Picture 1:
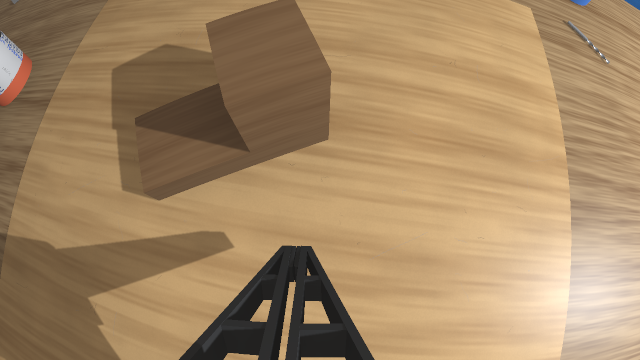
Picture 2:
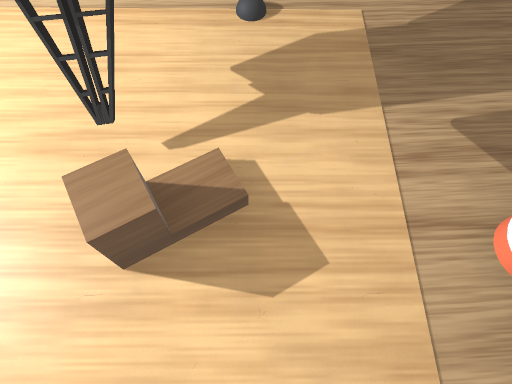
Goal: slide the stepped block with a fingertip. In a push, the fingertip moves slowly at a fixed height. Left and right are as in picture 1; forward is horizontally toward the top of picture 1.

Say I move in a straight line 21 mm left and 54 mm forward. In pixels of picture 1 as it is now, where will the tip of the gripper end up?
(252, 128)

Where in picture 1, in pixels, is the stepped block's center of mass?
(246, 102)

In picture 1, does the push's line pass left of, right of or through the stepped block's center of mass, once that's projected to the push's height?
Through it

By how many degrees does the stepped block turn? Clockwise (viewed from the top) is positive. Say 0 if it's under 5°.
0

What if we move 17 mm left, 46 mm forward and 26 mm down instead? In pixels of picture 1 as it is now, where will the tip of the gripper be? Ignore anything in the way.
(269, 165)

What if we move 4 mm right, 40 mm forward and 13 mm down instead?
(310, 168)
